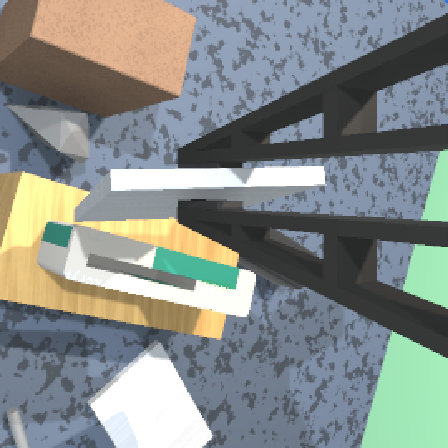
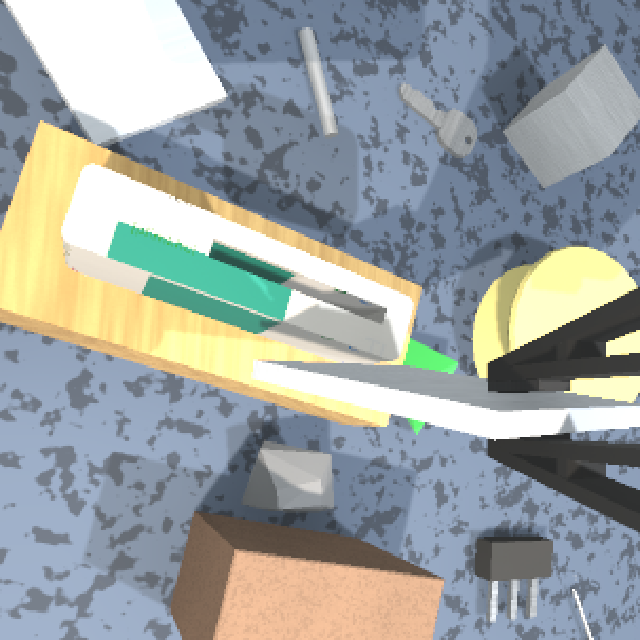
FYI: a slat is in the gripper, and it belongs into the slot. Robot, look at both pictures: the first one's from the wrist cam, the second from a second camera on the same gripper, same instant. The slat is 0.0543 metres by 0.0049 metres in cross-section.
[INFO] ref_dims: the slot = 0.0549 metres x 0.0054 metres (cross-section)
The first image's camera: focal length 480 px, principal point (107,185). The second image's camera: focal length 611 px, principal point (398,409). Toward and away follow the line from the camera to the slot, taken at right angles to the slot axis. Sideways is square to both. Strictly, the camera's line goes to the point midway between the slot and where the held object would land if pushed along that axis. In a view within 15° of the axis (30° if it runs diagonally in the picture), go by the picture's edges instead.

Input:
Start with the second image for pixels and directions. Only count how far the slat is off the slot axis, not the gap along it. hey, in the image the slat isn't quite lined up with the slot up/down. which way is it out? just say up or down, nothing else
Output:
down

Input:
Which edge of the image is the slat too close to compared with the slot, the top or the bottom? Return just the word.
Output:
bottom

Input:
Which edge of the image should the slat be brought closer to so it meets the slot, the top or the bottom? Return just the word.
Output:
top

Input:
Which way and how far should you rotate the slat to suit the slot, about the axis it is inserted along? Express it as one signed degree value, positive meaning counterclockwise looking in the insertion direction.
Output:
-16°

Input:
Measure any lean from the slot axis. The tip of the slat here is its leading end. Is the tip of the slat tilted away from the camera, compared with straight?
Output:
No

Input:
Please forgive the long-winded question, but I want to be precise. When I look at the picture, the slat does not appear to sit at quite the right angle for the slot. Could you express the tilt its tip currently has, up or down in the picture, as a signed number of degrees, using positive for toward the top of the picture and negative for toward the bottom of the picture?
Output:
+15°
